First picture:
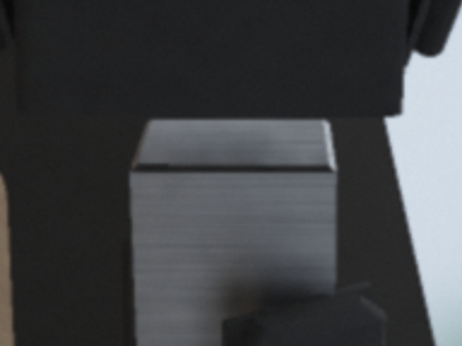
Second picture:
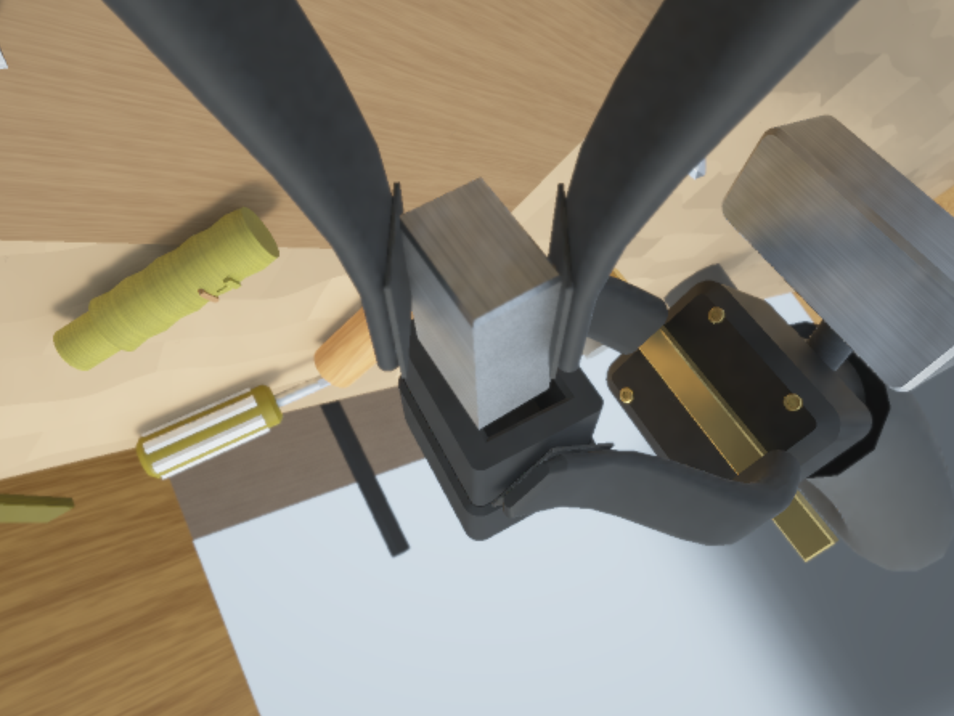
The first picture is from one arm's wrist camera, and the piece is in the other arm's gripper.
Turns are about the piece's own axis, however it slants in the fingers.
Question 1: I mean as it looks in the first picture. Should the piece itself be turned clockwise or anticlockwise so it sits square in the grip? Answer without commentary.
Anticlockwise

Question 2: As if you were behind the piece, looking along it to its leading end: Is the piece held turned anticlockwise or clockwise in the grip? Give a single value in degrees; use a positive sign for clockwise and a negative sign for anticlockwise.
-32

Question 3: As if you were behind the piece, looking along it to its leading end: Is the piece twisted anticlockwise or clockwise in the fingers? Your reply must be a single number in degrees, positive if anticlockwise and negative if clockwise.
32

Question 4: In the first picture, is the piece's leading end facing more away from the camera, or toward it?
Toward

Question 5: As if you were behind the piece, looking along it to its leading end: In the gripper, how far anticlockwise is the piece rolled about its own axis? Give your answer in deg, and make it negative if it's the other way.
32
